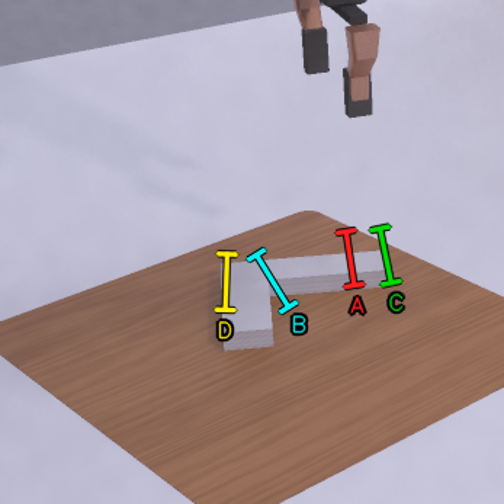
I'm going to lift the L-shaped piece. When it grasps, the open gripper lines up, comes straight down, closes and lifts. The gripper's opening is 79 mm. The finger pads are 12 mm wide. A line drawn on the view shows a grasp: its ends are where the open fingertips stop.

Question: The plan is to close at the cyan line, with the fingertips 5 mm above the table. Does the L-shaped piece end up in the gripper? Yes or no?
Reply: Yes
